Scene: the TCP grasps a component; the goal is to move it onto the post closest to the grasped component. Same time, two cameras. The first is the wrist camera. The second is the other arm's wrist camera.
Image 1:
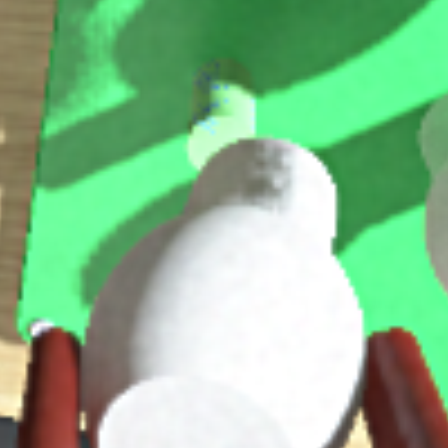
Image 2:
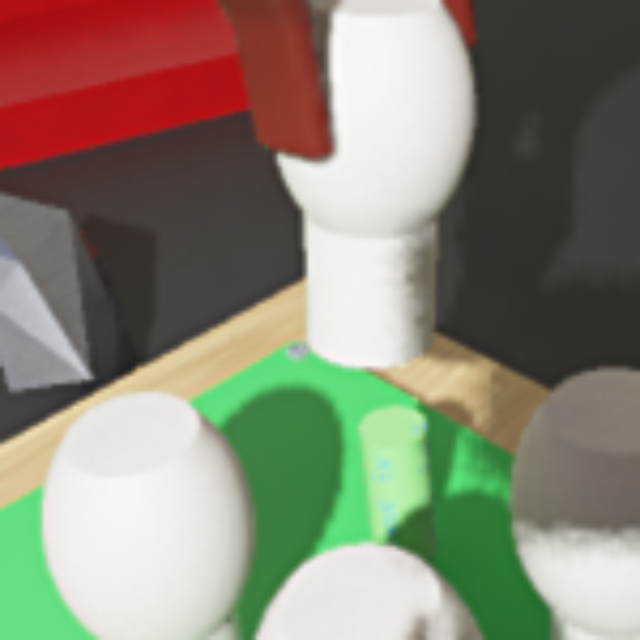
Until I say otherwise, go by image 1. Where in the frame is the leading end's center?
(263, 201)
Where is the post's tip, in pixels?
(221, 148)
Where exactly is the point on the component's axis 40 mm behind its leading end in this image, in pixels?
(212, 395)
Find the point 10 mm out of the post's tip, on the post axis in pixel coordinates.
(221, 178)
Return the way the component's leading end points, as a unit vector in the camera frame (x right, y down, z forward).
[0.23, -0.42, 0.88]
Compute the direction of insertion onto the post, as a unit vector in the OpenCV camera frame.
[0.09, -0.45, 0.89]
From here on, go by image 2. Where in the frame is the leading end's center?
(370, 337)
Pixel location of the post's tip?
(392, 426)
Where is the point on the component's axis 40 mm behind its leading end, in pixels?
(373, 65)
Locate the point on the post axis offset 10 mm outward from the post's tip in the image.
(387, 372)
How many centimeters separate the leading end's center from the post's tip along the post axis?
2.02 cm
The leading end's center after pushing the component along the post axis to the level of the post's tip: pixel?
(382, 451)
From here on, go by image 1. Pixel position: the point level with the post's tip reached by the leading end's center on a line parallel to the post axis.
(259, 135)
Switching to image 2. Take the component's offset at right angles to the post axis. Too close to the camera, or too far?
Too close.
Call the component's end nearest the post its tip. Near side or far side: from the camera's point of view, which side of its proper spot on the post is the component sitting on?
Near side
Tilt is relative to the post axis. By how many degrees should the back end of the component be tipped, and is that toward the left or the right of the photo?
6°, toward the left.
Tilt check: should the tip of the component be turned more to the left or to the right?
right
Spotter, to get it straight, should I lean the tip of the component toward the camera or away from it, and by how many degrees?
Away from the camera, 6°
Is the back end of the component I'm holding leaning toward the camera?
No.
